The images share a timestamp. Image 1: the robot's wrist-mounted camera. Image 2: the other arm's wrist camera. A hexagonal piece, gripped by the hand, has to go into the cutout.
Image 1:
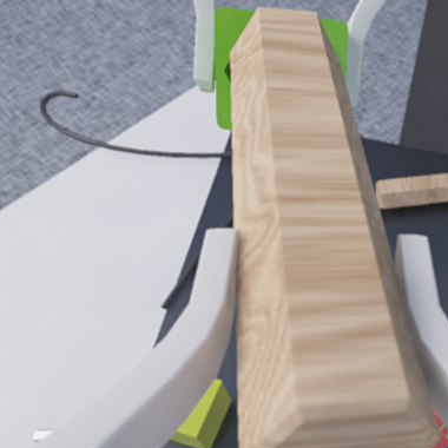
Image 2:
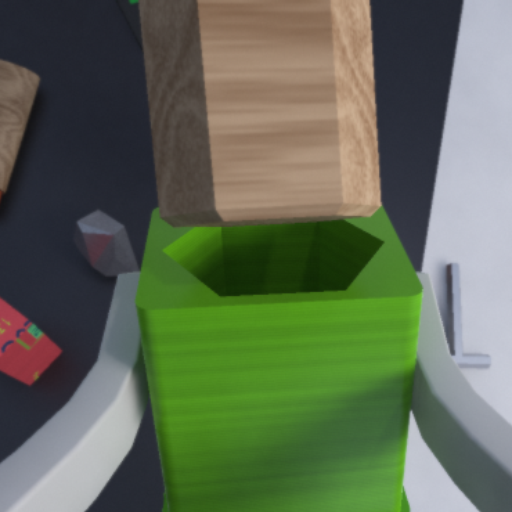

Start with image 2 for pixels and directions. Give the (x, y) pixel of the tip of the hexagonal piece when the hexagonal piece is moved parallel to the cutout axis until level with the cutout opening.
(275, 264)
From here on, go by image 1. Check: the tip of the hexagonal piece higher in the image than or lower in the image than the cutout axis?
higher
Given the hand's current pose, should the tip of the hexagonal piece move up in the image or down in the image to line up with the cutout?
down
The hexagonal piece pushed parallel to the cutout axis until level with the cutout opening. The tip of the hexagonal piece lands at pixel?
(284, 53)
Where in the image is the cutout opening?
(282, 75)
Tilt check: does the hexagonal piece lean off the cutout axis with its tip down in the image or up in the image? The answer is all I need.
up
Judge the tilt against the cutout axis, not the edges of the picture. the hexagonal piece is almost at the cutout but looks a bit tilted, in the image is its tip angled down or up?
its tip is angled up.
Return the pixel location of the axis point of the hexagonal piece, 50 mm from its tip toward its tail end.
(304, 178)
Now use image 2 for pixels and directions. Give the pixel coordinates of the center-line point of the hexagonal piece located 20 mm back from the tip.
(261, 47)
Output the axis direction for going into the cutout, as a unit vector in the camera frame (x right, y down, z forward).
[-0.04, 0.84, 0.54]
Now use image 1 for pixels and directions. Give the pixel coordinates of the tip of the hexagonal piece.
(285, 54)
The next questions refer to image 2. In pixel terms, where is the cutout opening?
(276, 246)
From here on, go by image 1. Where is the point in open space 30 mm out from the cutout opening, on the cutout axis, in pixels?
(290, 81)
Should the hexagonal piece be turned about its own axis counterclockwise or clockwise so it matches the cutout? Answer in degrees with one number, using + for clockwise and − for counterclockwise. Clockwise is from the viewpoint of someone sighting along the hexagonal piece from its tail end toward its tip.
1
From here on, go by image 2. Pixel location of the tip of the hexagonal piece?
(274, 221)
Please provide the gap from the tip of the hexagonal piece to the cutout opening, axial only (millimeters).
6 mm
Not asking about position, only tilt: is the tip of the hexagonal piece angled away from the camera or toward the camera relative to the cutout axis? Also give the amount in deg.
toward, 26°
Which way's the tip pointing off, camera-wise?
Toward the camera.
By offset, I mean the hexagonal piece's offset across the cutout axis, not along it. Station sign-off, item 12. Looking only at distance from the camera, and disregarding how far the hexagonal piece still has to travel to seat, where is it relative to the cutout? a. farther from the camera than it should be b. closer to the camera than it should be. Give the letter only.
b
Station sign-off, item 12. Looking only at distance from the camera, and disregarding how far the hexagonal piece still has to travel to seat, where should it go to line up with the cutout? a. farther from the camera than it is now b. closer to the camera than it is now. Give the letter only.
a
